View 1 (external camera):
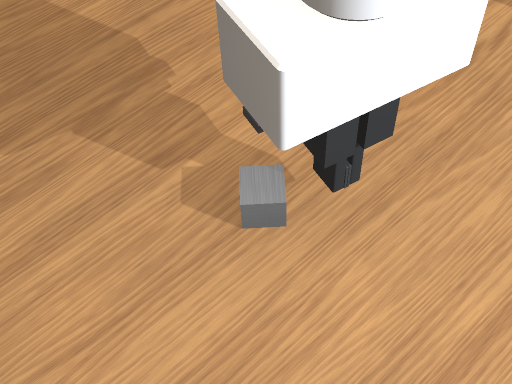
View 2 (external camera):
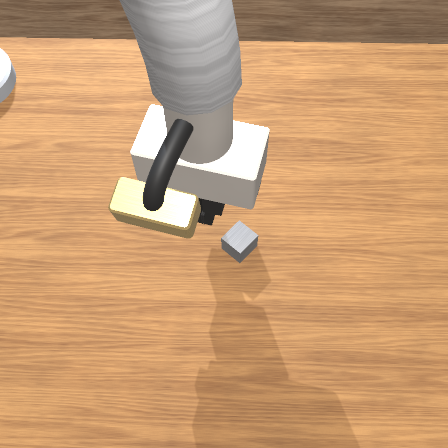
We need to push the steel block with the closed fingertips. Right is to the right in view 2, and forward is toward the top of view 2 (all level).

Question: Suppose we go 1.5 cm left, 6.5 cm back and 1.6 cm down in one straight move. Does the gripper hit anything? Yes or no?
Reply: No
